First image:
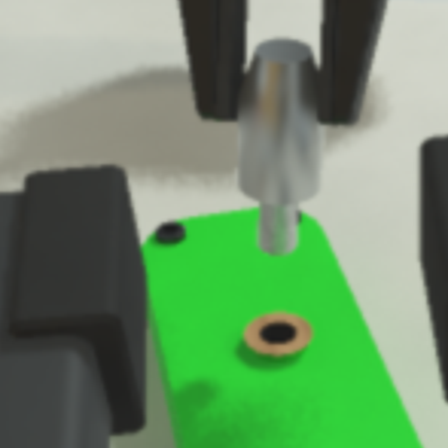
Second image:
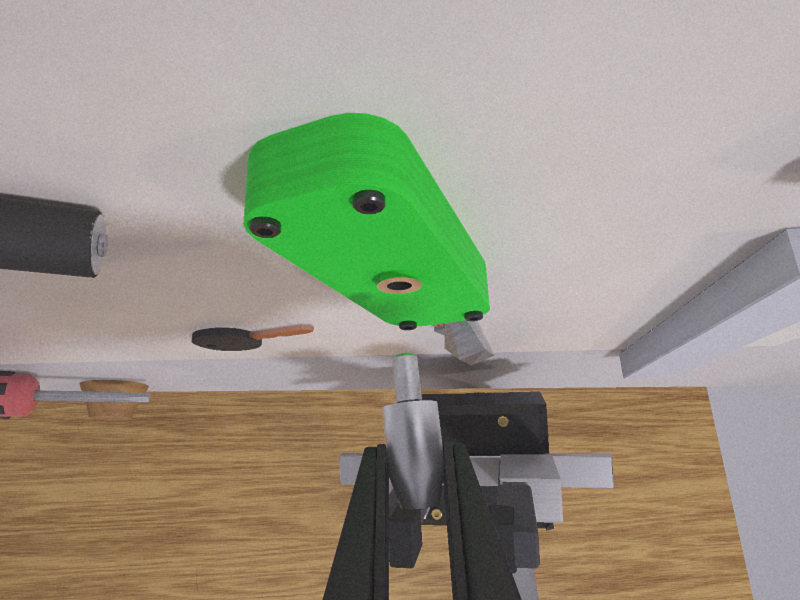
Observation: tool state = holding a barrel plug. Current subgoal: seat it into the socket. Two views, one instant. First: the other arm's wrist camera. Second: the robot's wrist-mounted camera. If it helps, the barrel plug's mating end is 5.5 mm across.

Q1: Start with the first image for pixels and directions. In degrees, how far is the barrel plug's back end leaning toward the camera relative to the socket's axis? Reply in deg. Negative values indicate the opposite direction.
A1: 1

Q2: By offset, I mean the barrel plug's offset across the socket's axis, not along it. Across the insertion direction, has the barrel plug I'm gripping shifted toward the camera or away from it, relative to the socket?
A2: It has shifted toward the camera.

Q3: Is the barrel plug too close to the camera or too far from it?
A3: Too close
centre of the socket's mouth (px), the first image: [278, 333]
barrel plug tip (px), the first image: [276, 248]
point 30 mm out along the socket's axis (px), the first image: [270, 157]
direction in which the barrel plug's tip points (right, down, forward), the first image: [-0.02, 0.88, 0.48]
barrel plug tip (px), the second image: [404, 354]
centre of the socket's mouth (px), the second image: [399, 285]
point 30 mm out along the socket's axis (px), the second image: [403, 421]
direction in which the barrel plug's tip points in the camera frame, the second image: [-0.10, -0.95, 0.31]
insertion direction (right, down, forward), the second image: [-0.03, -0.95, 0.31]
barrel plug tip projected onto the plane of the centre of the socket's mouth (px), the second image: [401, 287]
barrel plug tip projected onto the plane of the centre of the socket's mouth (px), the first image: [281, 338]
